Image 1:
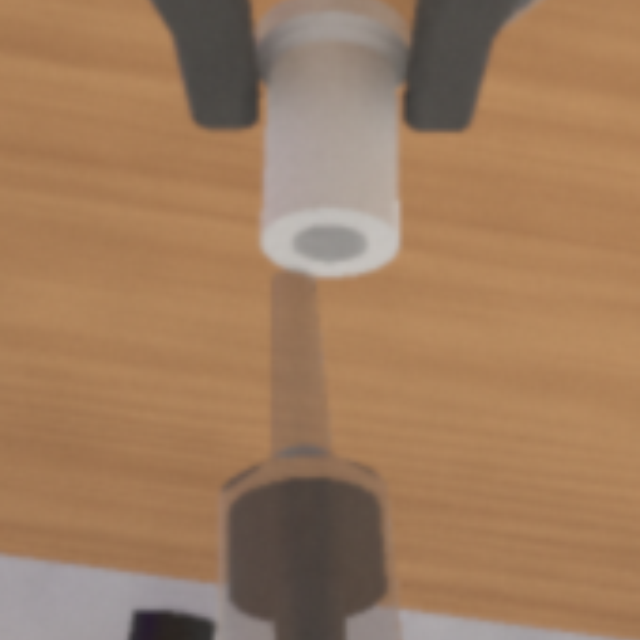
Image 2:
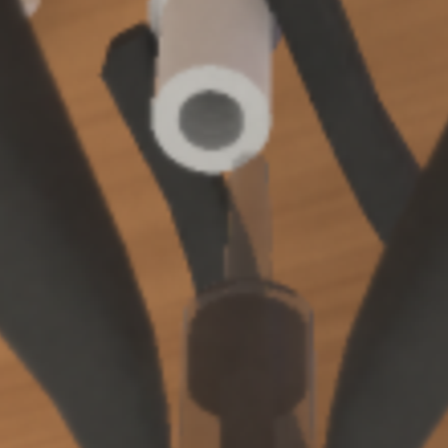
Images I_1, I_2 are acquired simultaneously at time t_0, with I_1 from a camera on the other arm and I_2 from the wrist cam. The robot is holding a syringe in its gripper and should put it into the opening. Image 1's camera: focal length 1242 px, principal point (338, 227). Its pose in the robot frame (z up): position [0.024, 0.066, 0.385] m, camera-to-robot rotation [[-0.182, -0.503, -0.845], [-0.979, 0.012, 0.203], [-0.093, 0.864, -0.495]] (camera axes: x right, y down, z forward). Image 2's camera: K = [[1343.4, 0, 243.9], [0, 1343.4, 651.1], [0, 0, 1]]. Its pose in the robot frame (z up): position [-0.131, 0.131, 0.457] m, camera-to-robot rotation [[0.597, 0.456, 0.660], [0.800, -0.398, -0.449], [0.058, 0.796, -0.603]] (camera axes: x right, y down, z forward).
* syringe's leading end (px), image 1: (293, 280)
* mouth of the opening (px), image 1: (330, 244)
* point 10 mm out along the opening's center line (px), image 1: (328, 350)
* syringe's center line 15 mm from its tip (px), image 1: (301, 442)
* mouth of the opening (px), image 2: (211, 121)
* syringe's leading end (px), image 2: (250, 166)
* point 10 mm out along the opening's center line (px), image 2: (208, 182)
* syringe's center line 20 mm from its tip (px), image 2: (248, 327)
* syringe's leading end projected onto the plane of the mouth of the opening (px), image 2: (251, 135)
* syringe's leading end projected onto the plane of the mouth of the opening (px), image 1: (295, 225)
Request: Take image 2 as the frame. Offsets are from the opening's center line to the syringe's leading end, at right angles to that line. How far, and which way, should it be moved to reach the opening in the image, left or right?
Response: 4 mm left
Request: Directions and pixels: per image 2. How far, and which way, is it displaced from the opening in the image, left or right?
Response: 4 mm right
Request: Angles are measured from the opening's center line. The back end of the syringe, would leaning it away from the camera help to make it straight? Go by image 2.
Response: No
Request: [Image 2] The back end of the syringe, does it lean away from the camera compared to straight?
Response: Yes
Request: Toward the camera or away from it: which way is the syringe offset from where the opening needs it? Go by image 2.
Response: Away
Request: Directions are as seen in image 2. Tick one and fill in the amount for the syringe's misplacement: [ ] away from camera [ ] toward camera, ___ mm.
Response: Away from camera, 1 mm
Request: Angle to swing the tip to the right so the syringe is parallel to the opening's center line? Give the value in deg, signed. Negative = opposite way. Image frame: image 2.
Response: +1
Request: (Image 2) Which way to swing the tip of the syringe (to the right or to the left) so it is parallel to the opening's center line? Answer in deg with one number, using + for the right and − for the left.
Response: +1
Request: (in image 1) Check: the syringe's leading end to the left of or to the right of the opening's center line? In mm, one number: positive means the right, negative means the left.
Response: -3
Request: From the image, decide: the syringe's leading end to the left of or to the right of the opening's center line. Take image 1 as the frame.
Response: left
